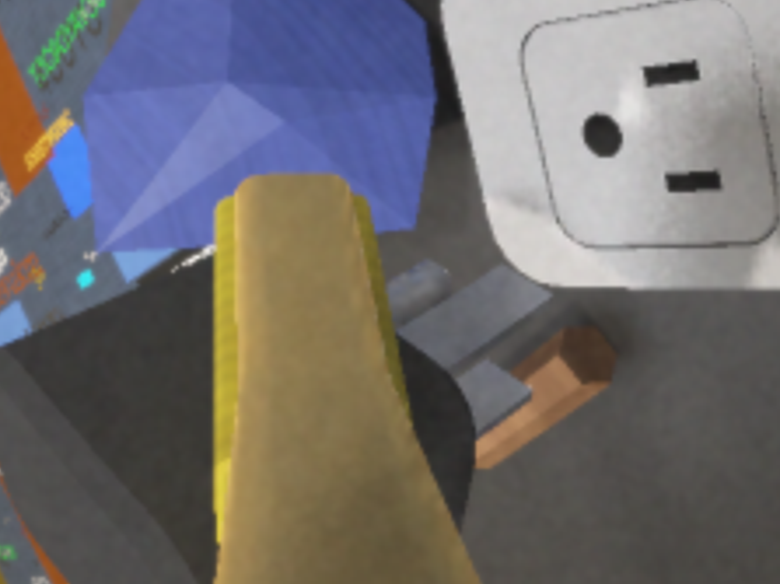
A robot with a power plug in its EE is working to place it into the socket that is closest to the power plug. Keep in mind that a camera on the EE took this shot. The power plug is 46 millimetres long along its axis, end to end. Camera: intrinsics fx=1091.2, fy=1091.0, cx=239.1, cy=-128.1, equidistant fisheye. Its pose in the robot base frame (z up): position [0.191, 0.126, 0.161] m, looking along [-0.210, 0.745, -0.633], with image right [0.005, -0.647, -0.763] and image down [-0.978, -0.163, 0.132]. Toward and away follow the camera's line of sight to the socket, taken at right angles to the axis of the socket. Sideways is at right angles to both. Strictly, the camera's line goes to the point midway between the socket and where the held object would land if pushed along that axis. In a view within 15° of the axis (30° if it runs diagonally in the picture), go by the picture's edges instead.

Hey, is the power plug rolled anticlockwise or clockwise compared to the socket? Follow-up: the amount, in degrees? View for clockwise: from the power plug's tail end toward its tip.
clockwise, 27.4 deg
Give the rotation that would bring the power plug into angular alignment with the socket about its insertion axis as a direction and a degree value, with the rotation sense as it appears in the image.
anticlockwise 27.4 deg
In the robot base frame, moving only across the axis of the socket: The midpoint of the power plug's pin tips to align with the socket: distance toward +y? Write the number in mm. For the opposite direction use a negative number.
-0.5
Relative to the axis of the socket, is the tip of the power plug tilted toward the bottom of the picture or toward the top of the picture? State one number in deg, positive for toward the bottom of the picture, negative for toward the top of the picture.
-0.9
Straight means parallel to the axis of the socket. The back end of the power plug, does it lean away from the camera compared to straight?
Yes
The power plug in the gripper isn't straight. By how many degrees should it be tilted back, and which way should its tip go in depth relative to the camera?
5.6°, tip away from the camera
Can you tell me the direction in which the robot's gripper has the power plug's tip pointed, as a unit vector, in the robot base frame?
[0.08, -0.05, -1.00]
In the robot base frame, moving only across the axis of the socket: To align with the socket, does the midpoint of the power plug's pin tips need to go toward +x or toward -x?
+x
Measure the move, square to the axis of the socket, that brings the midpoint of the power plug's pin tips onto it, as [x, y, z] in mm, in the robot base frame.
[10.0, -0.5, 0.0]
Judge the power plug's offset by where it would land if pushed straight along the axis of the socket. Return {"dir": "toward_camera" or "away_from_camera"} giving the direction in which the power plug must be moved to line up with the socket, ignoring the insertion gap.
{"dir": "toward_camera"}
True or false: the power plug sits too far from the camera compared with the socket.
True
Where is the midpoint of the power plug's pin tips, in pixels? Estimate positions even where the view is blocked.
(480, 307)
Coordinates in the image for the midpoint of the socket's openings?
(644, 131)
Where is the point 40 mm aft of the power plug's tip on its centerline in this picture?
(138, 508)
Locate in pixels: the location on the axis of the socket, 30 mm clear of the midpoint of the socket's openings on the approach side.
(484, 229)
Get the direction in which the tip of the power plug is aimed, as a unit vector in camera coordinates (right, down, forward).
[0.79, -0.20, 0.57]
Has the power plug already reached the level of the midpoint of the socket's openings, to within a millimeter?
no
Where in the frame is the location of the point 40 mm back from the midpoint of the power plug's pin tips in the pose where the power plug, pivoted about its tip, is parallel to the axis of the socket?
(151, 496)
